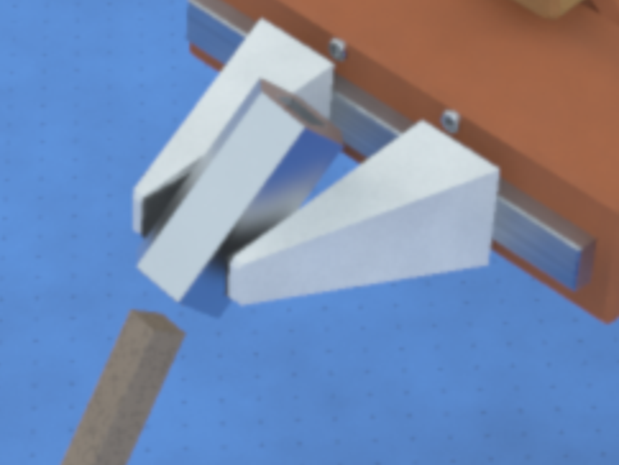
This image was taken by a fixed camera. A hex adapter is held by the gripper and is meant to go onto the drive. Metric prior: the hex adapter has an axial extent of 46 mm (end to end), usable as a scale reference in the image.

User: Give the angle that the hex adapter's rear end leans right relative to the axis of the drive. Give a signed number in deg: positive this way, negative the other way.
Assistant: 11

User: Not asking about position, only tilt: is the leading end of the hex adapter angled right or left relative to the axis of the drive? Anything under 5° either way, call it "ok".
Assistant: left

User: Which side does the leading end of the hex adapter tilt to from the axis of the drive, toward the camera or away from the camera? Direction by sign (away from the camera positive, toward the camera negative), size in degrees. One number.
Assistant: -2

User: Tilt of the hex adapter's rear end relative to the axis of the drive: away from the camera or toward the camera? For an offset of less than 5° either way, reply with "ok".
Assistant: ok

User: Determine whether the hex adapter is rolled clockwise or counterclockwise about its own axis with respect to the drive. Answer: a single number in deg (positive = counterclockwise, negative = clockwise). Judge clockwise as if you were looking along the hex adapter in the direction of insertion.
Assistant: 23

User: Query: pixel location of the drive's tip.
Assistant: x=158, y=321

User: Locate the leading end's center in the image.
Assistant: x=176, y=284

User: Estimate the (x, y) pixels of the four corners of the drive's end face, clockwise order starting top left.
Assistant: x=128, y=308, x=162, y=313, x=187, y=334, x=153, y=330

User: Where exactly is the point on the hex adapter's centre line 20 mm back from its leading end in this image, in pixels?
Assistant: x=231, y=209

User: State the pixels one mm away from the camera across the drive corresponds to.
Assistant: 1.5

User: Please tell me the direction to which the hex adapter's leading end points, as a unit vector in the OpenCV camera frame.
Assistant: [-0.59, 0.80, 0.14]

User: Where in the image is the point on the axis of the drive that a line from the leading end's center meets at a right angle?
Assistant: x=176, y=280

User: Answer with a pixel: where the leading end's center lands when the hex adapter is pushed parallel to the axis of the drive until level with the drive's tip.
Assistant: x=158, y=326

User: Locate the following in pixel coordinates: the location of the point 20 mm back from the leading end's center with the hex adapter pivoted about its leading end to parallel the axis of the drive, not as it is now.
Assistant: x=214, y=200

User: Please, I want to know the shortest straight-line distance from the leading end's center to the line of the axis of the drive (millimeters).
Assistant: 2.9

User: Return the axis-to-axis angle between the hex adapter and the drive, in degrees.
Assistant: 11
